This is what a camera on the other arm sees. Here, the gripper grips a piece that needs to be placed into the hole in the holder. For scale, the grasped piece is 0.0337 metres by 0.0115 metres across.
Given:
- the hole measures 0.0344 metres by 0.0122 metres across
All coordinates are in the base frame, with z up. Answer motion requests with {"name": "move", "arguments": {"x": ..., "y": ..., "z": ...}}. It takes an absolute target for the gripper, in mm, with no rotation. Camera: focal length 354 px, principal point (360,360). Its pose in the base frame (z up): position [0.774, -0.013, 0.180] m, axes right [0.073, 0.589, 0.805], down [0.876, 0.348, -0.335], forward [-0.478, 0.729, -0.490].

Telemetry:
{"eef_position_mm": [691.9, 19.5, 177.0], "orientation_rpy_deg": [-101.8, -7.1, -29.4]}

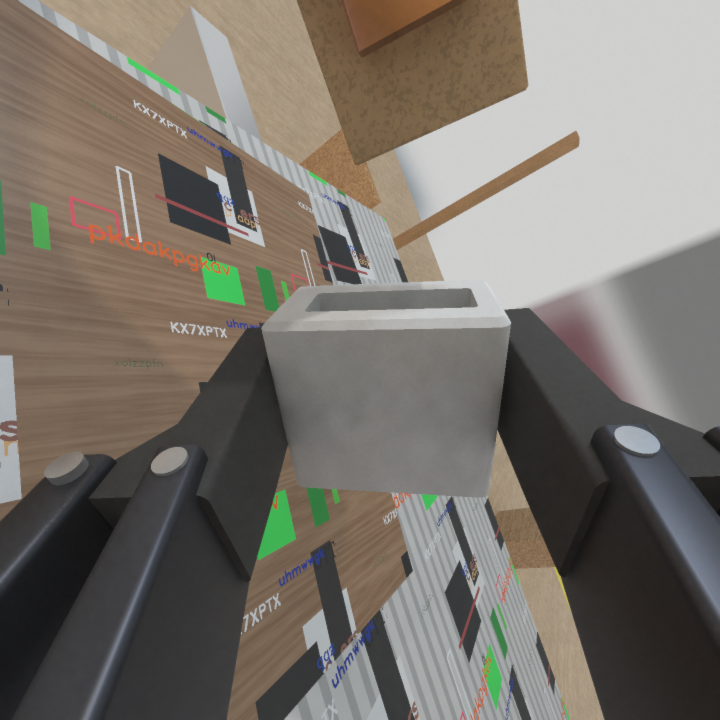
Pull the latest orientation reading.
[-101.8, -7.1, -29.4]

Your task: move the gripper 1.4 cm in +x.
{"name": "move", "arguments": {"x": 705.9, "y": 19.5, "z": 177.0}}
